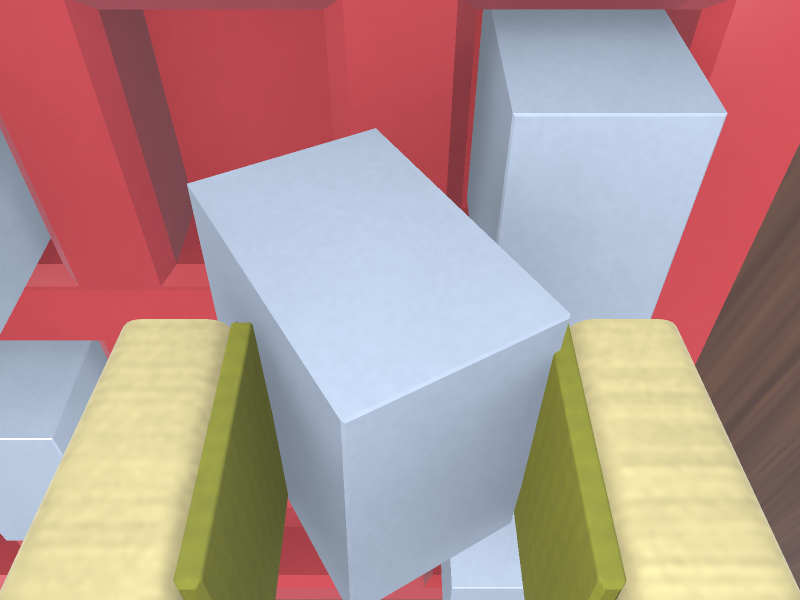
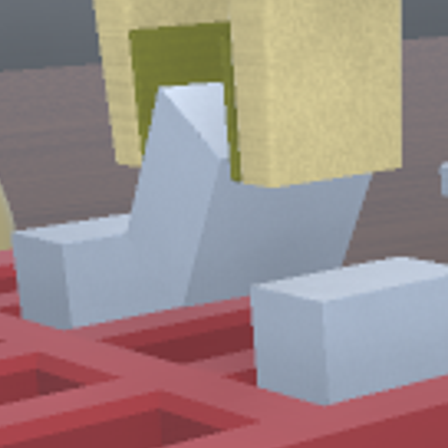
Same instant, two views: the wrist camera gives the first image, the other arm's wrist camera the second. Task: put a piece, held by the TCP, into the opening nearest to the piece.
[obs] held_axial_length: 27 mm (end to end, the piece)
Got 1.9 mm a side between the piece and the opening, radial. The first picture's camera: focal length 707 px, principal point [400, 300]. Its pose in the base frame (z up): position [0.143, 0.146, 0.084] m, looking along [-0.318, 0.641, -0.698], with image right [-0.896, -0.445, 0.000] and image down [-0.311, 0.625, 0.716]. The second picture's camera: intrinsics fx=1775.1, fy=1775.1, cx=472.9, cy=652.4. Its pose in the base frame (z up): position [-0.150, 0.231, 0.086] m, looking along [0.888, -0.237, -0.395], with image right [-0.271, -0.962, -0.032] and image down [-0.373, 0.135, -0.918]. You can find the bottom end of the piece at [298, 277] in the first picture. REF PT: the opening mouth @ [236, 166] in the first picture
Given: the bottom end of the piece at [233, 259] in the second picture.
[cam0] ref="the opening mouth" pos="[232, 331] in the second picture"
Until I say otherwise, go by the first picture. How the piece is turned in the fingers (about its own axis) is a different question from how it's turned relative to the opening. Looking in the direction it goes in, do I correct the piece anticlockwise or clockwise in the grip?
anticlockwise

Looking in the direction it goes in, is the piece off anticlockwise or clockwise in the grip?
clockwise

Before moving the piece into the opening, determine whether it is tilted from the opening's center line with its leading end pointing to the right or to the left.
left

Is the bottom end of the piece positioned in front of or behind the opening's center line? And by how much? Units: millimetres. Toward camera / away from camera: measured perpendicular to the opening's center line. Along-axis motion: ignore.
1.5 mm behind

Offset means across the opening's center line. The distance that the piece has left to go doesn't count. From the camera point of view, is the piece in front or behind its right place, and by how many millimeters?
Behind, 1.5 mm

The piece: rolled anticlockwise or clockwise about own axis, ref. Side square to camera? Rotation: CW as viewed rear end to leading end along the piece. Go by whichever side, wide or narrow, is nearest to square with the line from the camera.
clockwise

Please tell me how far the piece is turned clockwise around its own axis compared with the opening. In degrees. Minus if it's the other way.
2

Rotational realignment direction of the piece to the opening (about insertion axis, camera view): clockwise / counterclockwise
counterclockwise

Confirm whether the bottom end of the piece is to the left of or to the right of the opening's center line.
right

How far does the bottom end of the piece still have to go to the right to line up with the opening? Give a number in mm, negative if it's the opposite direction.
-8.4
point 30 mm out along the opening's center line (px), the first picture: [174, 390]
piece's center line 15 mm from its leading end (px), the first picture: [373, 381]
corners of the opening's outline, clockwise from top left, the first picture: [91, 18], [321, 18], [342, 275], [173, 275]
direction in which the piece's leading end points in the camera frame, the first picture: [-0.52, -0.62, 0.59]
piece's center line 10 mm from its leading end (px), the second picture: [247, 206]
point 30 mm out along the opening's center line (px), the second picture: [216, 142]
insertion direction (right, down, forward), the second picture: [0.03, 0.92, 0.40]
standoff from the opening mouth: 13.3 mm
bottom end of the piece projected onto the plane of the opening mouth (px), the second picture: [240, 342]
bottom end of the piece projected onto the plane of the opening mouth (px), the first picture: [310, 194]

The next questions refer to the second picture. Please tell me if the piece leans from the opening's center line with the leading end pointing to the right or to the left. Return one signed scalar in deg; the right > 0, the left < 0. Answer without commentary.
-17

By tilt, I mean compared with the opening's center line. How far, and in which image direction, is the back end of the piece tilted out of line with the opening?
17° to the right
